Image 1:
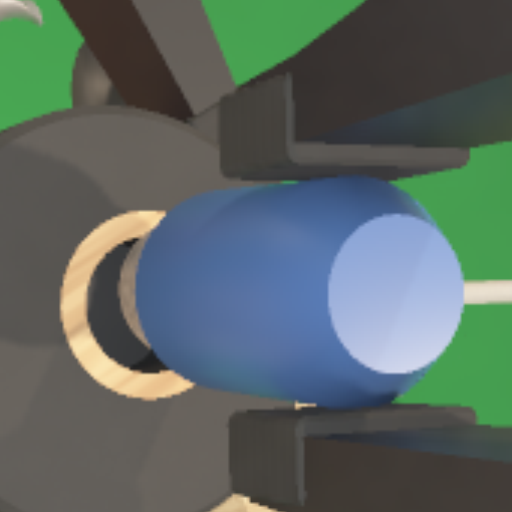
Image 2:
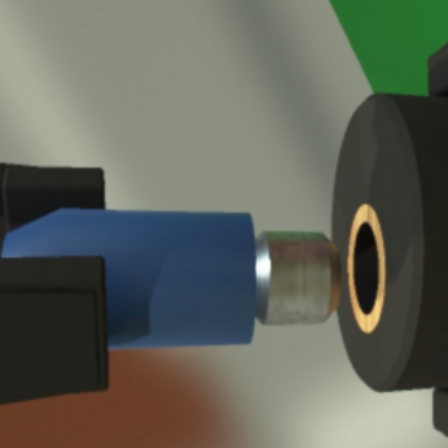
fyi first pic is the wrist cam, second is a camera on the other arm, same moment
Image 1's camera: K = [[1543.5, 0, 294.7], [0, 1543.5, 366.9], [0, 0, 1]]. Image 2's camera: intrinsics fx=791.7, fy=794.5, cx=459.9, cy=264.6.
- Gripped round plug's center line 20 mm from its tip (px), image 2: (209, 278)
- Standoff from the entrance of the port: 5.7 mm
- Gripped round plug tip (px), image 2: (334, 277)
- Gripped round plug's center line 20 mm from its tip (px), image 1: (253, 290)

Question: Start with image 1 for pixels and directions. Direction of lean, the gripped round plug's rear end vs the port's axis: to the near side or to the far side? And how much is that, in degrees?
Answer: 0.3° to the far side
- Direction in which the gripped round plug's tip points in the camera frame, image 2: [0.93, 0.00, 0.36]
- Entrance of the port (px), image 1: (150, 304)

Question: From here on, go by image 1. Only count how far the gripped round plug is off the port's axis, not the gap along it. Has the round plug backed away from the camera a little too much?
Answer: Yes

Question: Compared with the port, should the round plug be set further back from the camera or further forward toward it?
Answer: Further forward

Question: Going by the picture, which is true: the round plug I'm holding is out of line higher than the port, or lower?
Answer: higher

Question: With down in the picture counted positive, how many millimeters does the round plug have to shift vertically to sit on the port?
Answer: 1.7 mm
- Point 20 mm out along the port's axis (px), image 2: (246, 270)
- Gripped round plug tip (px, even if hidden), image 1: (174, 289)
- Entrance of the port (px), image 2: (365, 268)

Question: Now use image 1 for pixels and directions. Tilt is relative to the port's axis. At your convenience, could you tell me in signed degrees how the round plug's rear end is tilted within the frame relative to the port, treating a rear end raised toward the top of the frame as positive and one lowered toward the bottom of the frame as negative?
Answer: -2.1°
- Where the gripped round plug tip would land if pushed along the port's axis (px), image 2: (367, 277)
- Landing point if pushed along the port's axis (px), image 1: (155, 290)
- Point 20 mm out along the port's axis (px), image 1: (222, 301)

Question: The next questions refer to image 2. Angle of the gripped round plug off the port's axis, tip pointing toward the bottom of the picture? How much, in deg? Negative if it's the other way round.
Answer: +0.8
